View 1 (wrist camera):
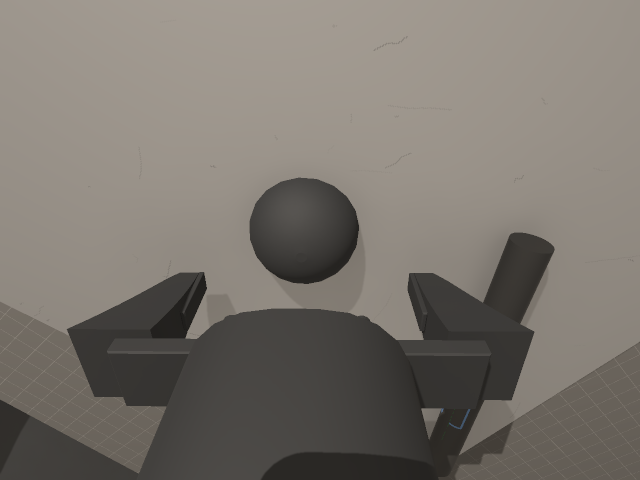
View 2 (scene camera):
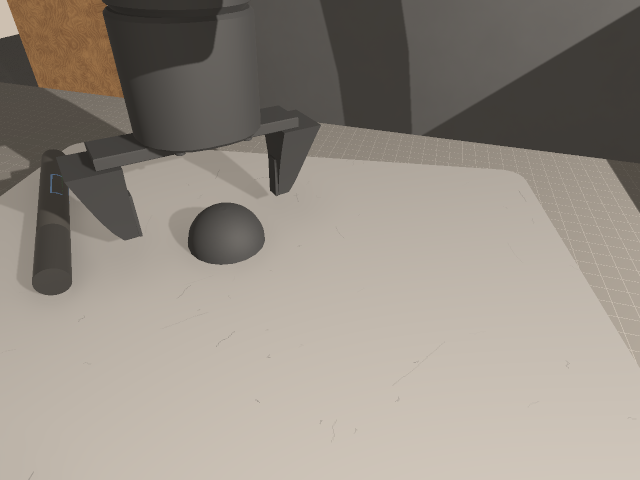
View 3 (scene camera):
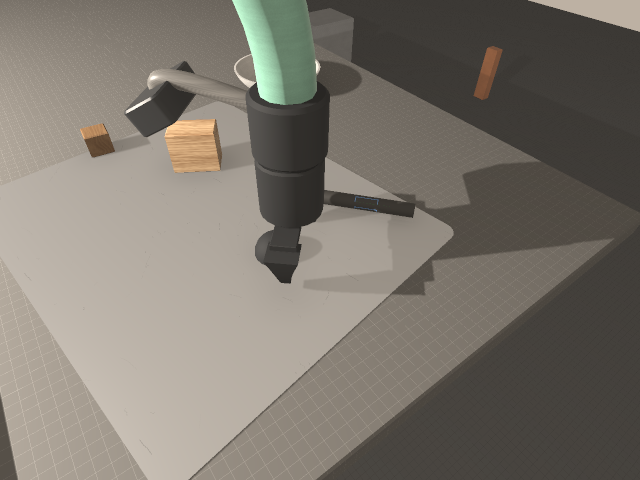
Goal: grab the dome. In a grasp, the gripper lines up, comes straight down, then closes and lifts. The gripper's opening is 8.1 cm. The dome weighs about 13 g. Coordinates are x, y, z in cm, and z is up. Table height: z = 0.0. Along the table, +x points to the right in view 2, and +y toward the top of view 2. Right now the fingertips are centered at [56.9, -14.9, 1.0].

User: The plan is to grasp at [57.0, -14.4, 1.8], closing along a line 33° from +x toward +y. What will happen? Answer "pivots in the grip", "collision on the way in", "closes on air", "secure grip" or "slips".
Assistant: closes on air
